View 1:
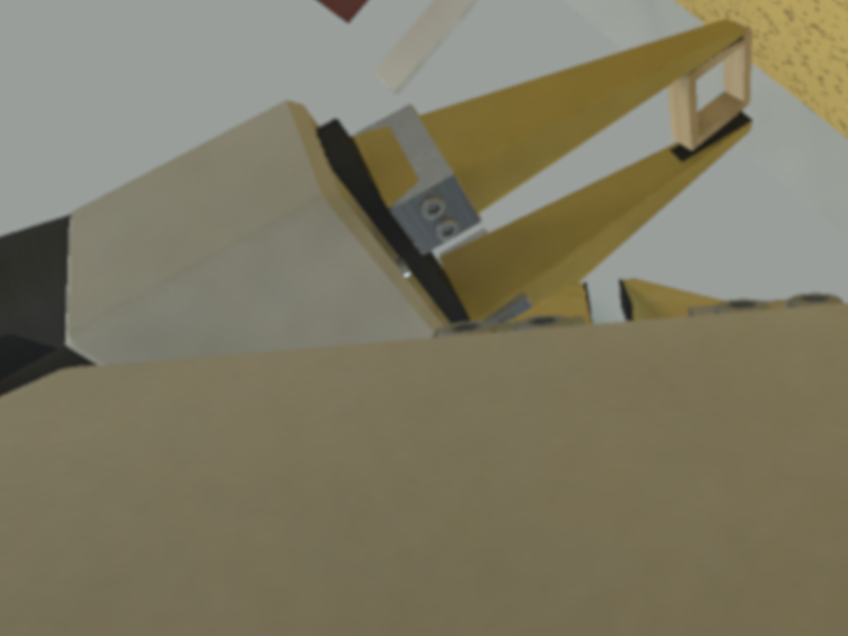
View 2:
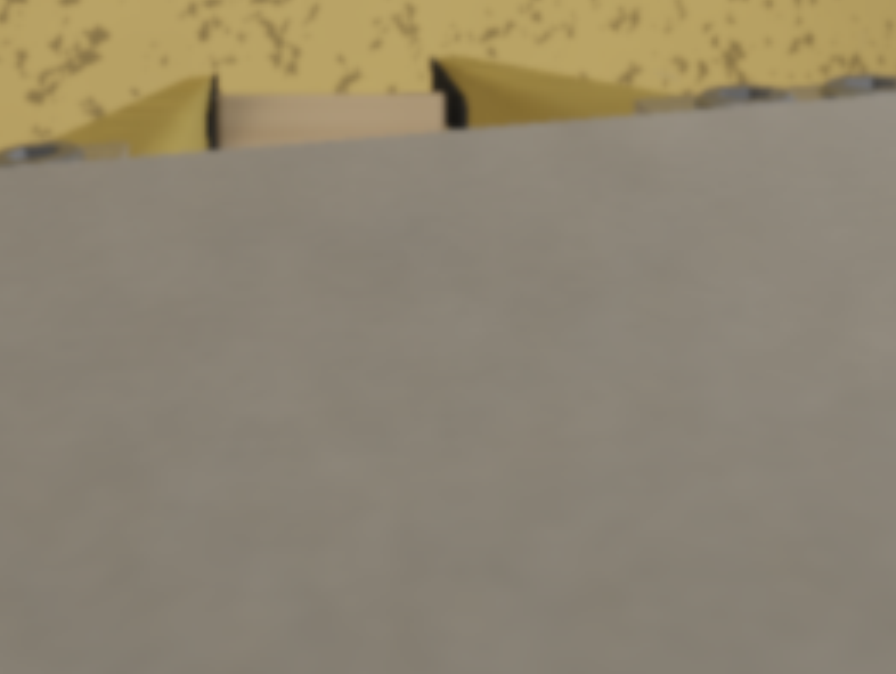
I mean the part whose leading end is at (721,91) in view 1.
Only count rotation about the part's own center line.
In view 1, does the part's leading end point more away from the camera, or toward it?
toward
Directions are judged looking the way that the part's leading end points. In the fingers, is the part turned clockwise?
no
